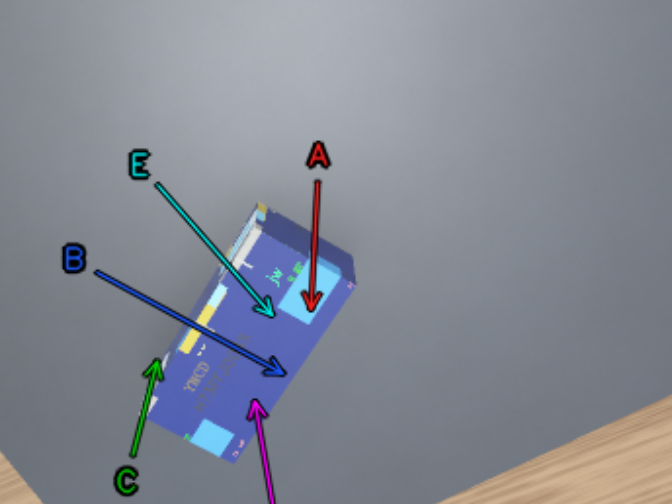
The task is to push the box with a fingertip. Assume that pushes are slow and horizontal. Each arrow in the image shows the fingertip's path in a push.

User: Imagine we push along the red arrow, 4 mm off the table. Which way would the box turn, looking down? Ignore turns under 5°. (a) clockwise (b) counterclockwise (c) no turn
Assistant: a
